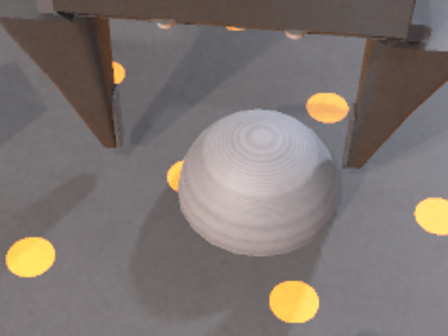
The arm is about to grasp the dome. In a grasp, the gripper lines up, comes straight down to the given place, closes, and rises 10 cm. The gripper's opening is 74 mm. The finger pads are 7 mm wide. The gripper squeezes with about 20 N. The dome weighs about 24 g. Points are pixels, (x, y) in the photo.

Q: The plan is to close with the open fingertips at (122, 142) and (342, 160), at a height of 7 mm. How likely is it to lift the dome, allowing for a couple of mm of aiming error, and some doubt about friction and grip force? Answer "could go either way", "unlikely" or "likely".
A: could go either way
